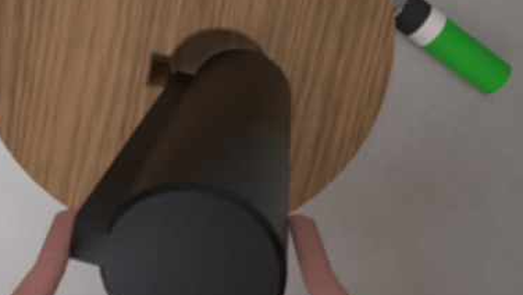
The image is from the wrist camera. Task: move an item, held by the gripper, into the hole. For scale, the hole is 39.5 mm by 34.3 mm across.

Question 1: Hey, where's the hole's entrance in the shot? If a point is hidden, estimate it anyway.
[218, 82]
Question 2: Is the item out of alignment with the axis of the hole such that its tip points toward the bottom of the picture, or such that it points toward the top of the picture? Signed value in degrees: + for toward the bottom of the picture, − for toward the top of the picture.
-1.5
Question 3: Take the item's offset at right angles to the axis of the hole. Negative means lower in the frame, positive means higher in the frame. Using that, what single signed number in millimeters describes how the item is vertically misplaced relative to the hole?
-3.4 mm
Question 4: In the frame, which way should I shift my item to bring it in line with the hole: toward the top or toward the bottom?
top
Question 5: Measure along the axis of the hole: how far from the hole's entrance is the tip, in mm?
Hard to tell from nearly end-on: roughly 0 to 10 mm. A side view would settle it.
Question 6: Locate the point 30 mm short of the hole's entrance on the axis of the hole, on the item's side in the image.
[223, 108]
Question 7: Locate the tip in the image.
[239, 97]
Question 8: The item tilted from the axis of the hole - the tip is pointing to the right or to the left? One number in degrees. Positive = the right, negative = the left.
9.2
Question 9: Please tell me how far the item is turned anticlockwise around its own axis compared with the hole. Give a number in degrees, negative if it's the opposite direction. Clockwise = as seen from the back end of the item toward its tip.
-1.0
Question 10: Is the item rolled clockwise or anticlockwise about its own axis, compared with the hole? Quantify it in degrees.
1.0° clockwise
